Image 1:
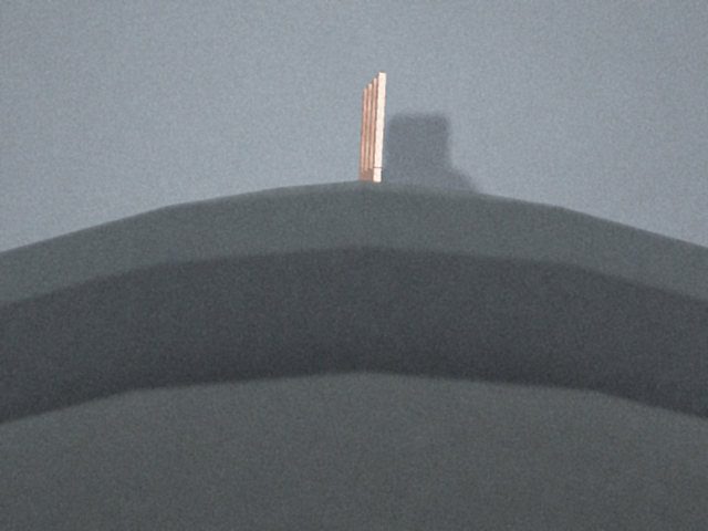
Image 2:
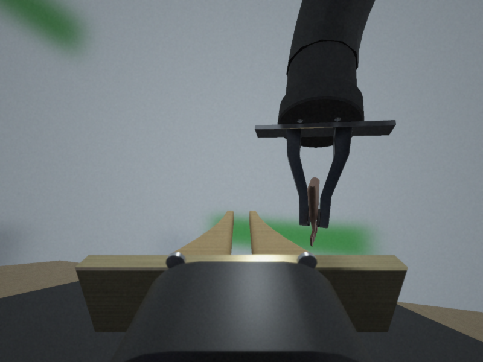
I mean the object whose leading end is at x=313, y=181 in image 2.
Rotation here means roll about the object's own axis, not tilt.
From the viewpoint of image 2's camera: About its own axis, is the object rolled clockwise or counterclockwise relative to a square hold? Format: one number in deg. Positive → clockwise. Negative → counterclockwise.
15

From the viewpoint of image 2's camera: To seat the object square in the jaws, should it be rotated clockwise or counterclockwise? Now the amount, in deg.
counterclockwise, 15°

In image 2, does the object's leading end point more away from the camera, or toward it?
toward
